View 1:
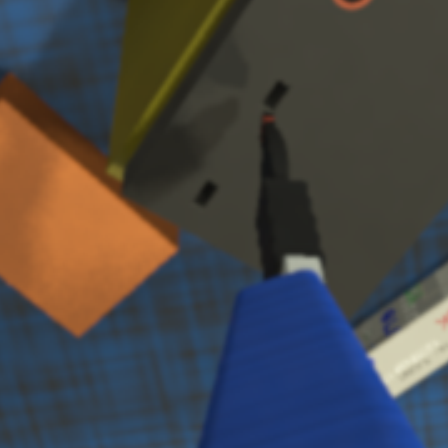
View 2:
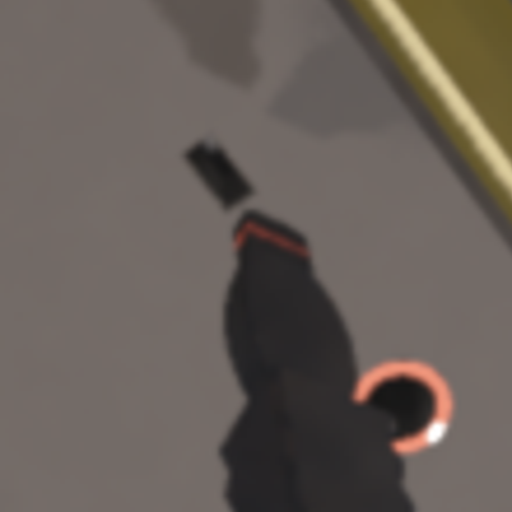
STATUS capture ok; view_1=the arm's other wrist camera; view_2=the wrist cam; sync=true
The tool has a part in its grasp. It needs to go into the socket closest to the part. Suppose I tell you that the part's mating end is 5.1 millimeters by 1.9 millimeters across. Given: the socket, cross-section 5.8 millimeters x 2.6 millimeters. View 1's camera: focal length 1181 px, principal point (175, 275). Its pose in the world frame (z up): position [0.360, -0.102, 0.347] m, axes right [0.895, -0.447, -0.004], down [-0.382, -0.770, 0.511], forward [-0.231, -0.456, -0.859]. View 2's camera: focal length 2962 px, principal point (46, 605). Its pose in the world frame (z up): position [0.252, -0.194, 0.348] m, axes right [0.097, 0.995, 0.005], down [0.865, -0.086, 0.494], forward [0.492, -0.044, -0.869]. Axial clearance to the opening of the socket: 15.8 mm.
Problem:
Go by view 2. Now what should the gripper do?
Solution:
Twist the part 27° clockwise, as seen from its tail end. Shift the part 3.0 mm left and 1.8 mm to the far side. Then push it straight in.
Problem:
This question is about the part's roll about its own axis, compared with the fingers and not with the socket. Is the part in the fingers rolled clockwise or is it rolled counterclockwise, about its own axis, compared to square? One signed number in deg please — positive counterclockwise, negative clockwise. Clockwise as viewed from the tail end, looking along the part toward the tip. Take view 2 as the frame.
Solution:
-26
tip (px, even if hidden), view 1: (265, 120)
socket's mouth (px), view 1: (275, 95)
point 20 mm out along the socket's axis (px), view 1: (283, 138)
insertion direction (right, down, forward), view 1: [0.00, -0.51, 0.86]
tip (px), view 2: (267, 223)
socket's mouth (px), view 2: (219, 173)
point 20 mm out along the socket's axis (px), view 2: (234, 275)
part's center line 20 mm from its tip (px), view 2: (289, 341)
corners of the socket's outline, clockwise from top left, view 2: (183, 154), (210, 135), (254, 191), (227, 210)
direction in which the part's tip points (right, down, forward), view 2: [-0.01, -0.51, 0.86]
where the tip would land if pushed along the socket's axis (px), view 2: (253, 145)
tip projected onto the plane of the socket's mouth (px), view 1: (260, 88)
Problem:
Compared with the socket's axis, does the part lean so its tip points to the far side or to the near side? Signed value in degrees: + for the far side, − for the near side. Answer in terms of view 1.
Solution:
0
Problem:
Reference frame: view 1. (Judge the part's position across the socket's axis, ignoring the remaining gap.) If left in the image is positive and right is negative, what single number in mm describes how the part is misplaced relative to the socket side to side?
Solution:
+2.7 mm
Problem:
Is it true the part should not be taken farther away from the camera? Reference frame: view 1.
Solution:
No
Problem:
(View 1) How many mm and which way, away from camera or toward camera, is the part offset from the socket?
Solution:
2.2 mm toward the camera.
